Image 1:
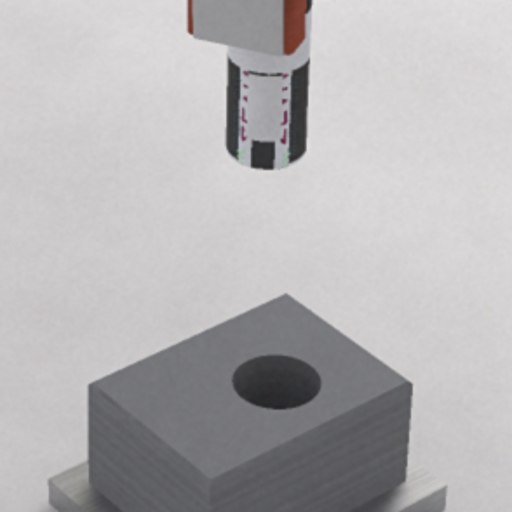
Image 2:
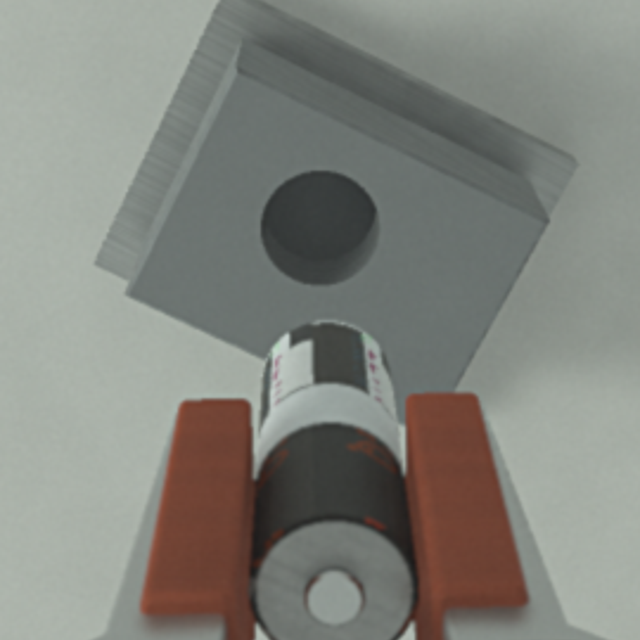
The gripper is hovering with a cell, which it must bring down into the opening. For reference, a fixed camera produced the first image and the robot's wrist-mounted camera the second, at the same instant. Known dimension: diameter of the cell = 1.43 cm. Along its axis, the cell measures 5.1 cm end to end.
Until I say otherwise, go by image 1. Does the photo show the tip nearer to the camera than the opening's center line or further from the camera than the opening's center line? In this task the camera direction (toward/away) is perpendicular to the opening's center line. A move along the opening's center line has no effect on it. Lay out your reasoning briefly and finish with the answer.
Image 1: tip at (265, 149), opening at (276, 381)
Image 2: tip at (326, 380), opening at (320, 228)
Let g be the gap along the axis, d the offset away from image 1's camera, and s the offset to the right in image 1
s ≈ -3.5 mm
In image 1 it looks 40.9 mm out along the axis: 0.79 g + 0.61 d = 40.9
In image 2 it looks 0.4 mm across the axis (right is positive): -0.93 d - 0.36 s = 0.4
Solving: g = 51.1 mm, d = 0.9 mm
=> Further

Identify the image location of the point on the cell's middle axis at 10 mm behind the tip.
(267, 101)

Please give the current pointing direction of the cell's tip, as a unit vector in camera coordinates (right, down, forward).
[0.01, 0.85, 0.52]

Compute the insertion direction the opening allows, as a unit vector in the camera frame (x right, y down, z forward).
[0.01, 0.85, 0.52]

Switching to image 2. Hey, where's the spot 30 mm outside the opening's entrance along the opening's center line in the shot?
(321, 293)

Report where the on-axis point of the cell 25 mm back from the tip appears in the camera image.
(329, 471)

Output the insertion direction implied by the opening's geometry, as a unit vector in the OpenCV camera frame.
[0.01, -0.31, 0.95]

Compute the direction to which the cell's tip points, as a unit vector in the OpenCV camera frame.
[0.01, -0.31, 0.95]

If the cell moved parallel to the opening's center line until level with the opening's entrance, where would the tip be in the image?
(323, 253)

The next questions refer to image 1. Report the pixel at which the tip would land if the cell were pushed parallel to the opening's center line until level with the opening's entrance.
(258, 377)
